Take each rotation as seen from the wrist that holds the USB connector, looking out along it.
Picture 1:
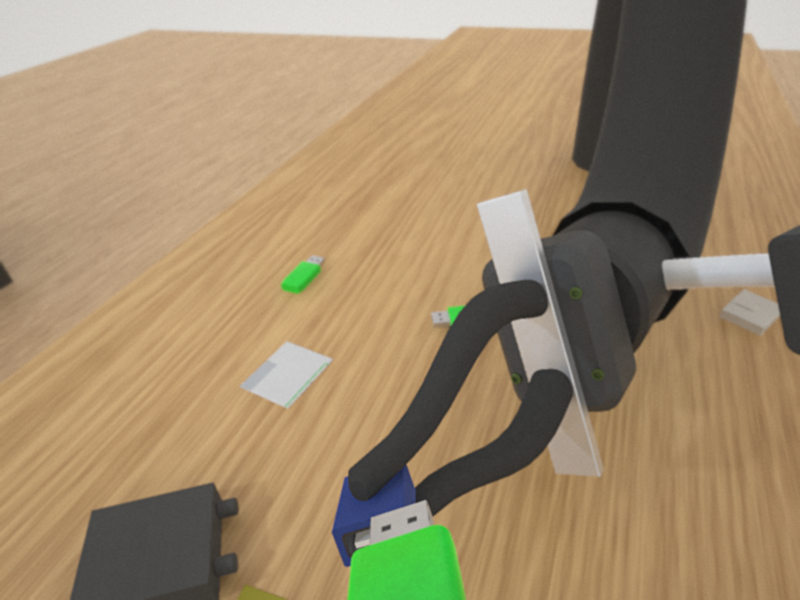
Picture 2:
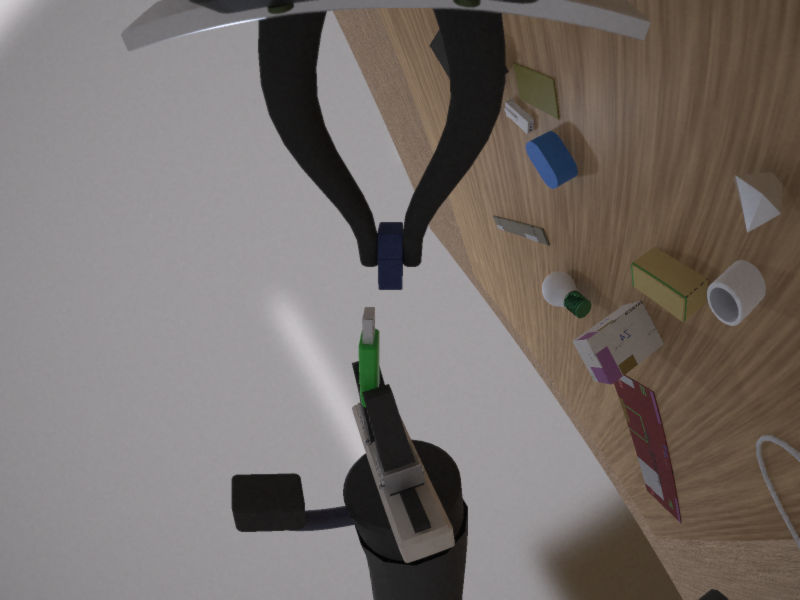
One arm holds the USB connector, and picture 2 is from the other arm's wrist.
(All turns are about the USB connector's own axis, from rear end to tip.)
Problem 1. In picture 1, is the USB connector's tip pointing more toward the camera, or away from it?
Away
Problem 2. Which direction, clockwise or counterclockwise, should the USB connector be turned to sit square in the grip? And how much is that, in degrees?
18° clockwise
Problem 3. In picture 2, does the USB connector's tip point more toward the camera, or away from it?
Toward
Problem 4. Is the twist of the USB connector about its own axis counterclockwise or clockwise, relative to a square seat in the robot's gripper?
Counterclockwise
